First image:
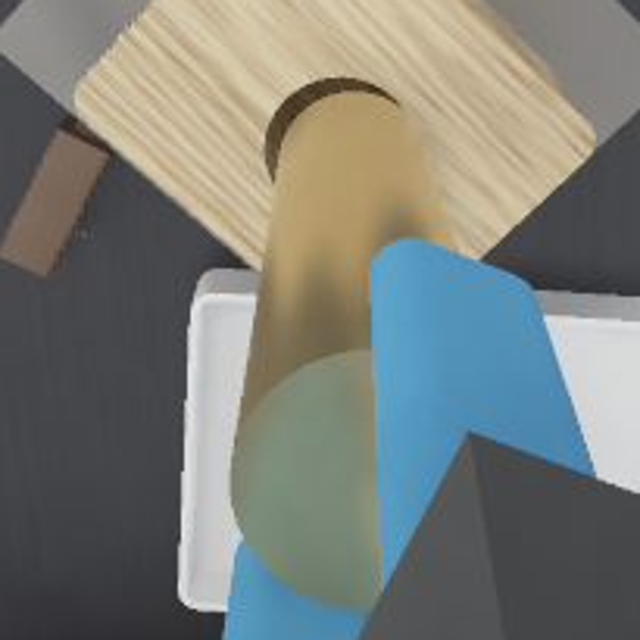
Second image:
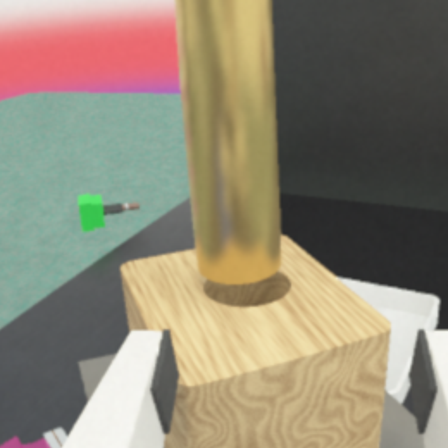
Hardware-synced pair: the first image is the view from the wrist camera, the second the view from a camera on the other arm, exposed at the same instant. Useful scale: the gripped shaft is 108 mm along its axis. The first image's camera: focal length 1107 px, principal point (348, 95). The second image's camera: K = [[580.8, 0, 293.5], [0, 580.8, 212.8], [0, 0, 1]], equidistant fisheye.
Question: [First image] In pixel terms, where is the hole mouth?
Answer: (340, 150)

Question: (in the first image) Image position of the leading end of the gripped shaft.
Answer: (353, 164)

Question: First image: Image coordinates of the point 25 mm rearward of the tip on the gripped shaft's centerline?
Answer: (356, 206)

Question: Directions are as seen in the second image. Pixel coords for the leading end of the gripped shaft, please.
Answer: (239, 263)

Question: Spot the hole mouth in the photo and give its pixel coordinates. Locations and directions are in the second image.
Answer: (247, 285)

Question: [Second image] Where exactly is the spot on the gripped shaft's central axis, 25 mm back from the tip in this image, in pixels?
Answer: (234, 194)

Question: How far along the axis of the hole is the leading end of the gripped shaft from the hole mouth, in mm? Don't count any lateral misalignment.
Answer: 8.0 mm

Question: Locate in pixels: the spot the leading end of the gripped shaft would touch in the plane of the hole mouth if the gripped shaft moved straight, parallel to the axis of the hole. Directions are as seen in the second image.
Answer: (240, 283)

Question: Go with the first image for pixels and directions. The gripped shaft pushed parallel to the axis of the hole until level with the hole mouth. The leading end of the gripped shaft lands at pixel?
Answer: (353, 150)

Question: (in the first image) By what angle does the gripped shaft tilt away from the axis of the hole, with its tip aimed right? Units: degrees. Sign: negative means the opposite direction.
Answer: -1

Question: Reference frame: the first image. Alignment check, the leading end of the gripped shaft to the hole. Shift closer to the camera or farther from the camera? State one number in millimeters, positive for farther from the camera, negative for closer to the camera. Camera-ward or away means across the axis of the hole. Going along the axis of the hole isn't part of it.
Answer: -0.1

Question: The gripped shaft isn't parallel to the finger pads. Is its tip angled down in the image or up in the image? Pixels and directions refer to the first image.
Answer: Down

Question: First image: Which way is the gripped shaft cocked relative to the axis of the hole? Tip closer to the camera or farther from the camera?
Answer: Farther

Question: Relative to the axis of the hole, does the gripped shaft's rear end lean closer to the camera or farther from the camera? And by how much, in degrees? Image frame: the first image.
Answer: 3 degrees closer

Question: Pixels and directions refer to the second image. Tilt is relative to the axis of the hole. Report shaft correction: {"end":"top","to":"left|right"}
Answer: {"end":"top","to":"right"}

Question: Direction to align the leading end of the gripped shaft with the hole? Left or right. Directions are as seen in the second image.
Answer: Right

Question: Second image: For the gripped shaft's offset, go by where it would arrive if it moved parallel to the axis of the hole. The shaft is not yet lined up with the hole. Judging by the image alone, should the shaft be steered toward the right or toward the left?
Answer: Toward the right
